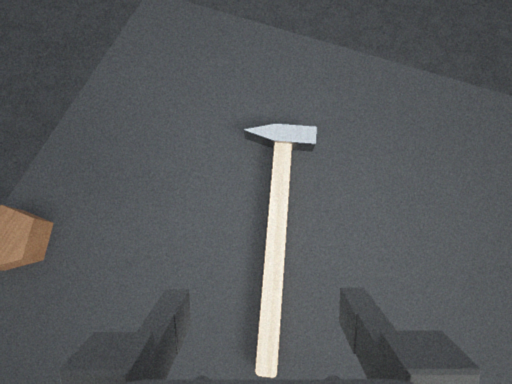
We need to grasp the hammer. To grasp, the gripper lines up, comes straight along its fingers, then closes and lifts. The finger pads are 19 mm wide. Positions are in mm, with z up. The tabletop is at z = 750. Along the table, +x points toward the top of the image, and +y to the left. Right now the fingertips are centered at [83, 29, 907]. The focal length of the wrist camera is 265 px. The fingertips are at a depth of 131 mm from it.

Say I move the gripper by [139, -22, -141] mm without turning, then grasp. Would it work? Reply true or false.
true
